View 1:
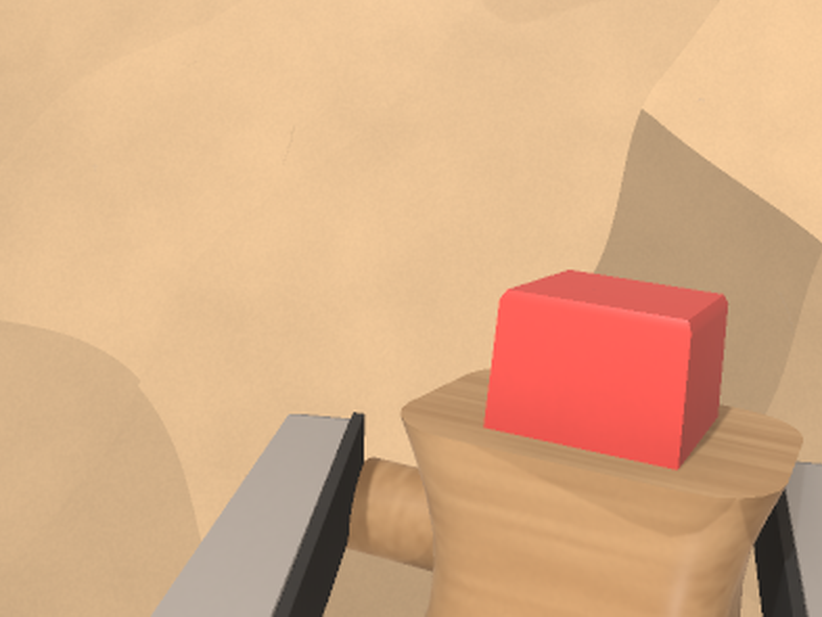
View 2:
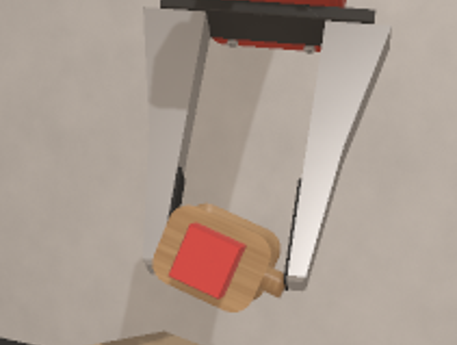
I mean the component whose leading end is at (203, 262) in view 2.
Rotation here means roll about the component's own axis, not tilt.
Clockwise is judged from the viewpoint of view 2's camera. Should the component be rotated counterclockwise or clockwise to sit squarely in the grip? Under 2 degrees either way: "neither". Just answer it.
Counterclockwise
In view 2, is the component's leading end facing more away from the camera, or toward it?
Toward
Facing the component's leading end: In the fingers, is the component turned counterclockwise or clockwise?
Clockwise
